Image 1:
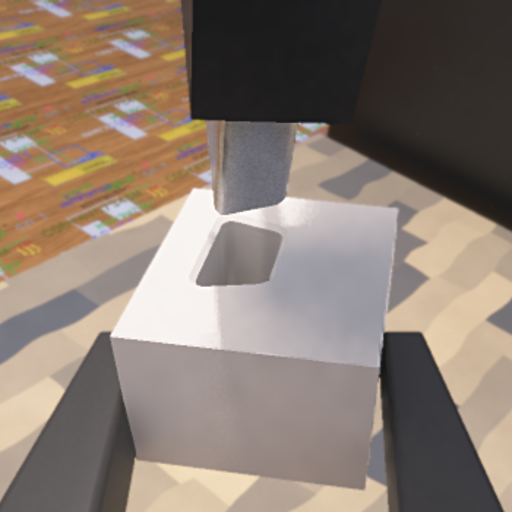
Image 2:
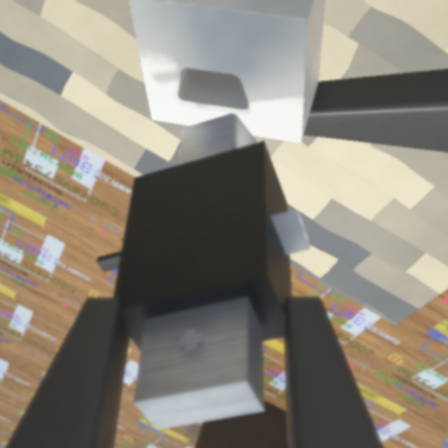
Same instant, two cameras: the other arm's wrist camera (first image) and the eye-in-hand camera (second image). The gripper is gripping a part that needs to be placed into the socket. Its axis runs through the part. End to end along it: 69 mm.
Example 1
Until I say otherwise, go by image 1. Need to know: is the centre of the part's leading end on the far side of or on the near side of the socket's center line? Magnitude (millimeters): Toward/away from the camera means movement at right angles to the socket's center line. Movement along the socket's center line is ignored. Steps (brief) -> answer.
Image 1: leading end at (245, 168), socket at (242, 249)
Image 2: leading end at (215, 135), socket at (211, 91)
Let g be the gap along the axis, d the offset away from image 1's camera, and s the offset to the right in image 1
s ≈ 0.9 mm
In image 1 it looks 9.9 mm out along the axis: 0.84 g + 0.54 d = 9.9
In image 2 it looks 4.3 mm across the axis (right is positive): -0.82 d - 0.57 s = 4.3
Solving: g = 15.6 mm, d = -5.9 mm
=> near side, 5.9 mm
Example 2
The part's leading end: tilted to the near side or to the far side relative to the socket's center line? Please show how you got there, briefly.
If it were straight, the part would be seen about 63° from end-on
It's seen about 48° from end-on
Its back end leans 63 - 48 = 15° to the near side, so its leading end points to the far side
=> far side
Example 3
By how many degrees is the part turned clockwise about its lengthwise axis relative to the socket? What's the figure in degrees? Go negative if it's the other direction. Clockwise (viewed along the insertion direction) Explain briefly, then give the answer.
Across its leading end, its midline runs from (211, 167) to (278, 169)
Matched to the socket, that would run from (212, 160) to (278, 176)
So it's rolled about 18° counterclockwise
=> -18
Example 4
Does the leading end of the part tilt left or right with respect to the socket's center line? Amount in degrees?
left, 6°
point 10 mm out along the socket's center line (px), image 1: (239, 187)
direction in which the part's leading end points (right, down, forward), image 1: [-0.15, 0.54, 0.83]
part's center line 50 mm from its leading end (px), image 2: (204, 312)
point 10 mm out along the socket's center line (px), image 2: (199, 121)
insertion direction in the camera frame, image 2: [0.24, -0.85, 0.47]
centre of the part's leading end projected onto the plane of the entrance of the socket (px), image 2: (233, 86)
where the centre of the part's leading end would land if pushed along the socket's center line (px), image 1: (250, 273)
